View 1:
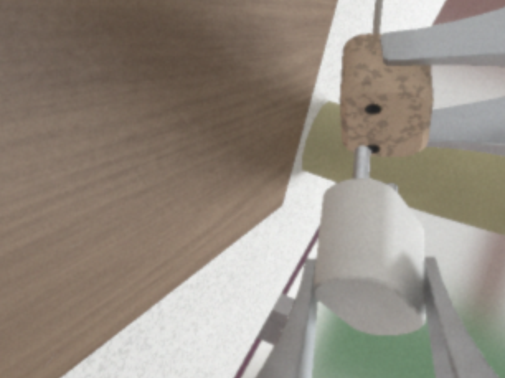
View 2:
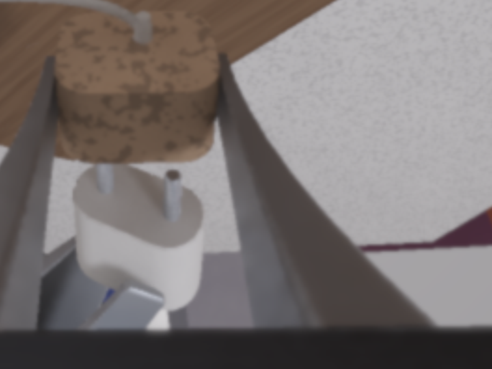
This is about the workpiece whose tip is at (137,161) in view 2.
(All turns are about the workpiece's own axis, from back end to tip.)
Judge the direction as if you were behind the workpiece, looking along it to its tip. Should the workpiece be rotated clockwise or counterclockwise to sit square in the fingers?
clockwise
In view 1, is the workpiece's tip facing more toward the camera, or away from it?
away
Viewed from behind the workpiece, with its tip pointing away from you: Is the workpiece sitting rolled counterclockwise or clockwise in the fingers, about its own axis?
counterclockwise
